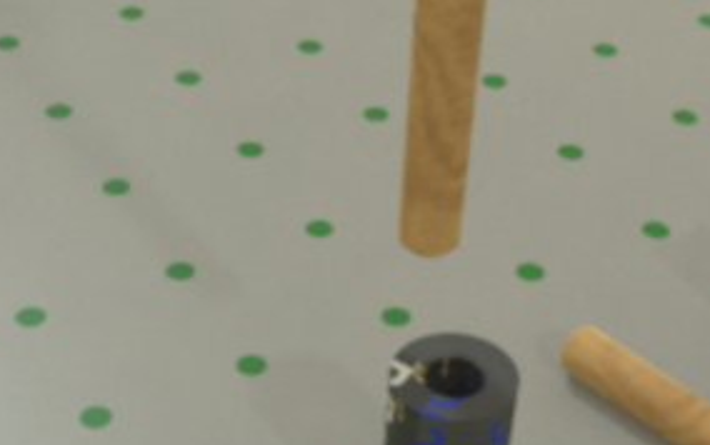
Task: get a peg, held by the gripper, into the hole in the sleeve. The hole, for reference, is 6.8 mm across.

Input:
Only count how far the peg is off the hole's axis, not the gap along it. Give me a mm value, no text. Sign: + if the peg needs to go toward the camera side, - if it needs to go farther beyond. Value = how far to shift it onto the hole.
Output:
7.0

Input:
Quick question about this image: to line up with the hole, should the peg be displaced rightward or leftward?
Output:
It should be displaced rightward.

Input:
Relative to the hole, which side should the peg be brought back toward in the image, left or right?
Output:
Right
